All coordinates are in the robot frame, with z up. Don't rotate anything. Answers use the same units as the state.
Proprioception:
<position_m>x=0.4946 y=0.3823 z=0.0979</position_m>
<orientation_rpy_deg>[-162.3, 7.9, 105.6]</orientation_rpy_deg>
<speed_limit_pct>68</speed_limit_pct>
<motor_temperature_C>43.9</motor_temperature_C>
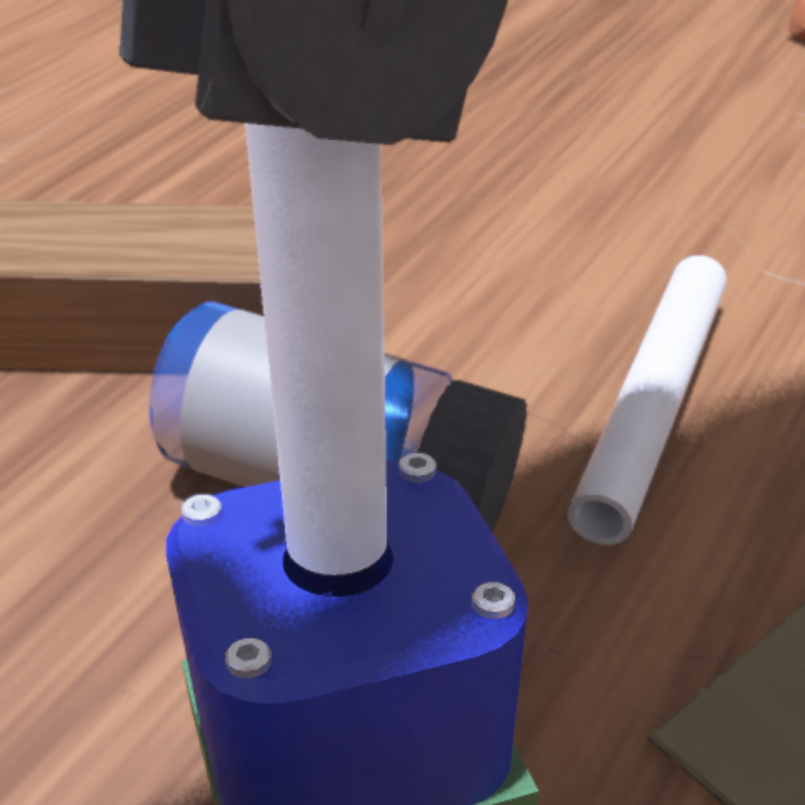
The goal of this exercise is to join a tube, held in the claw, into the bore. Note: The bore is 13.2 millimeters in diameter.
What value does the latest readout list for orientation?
[-162.3, 7.9, 105.6]
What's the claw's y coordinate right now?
0.3823 m
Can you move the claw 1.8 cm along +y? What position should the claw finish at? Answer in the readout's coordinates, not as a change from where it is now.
x=0.4946 y=0.4003 z=0.0979
